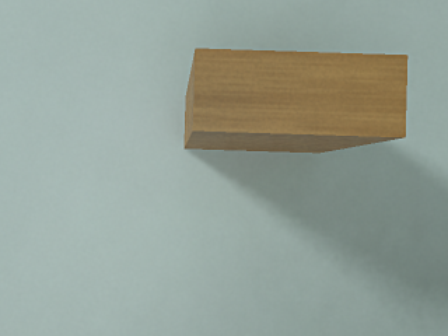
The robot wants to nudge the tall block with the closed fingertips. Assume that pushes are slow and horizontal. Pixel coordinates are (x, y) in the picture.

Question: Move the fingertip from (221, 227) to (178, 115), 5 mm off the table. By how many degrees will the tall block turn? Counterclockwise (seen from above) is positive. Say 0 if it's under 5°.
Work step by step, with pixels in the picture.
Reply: In the picture, it goes mostly up.
The center of mass is at (271, 112). Projected to the push's height, it's at (253, 123).
The push's line passes left of the center of mass.
Pushing up, left of the center of mass, turns it clockwise.
Answer: -24
